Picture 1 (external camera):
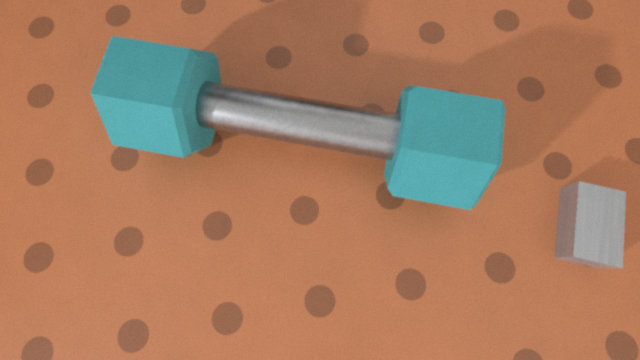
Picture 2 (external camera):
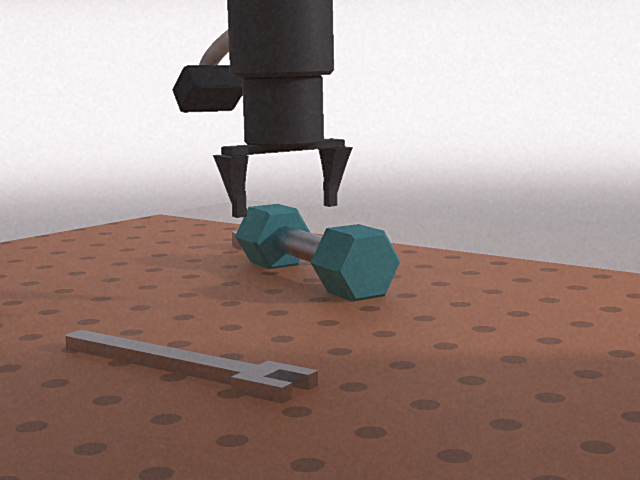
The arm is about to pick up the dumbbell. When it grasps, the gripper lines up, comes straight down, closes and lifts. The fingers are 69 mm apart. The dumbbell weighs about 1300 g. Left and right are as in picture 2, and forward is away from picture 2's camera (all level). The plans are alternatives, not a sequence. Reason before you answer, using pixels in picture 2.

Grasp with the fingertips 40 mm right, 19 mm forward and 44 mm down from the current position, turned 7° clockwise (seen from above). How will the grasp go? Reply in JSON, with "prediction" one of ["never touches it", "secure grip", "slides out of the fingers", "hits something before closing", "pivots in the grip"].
Open fingertips: [300, 268] and [380, 258]
Their height above the table: 31 mm
Way in: a finger hits the dumbbell at [379, 230].
Answer: {"prediction": "hits something before closing"}

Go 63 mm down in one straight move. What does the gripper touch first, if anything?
Path of the gripper's tip: [286, 211] to [289, 294]
Height above the table: 75 mm to 13 mm
After 39 mm, a finger hits the dumbbell at [338, 255].
Answer: The dumbbell
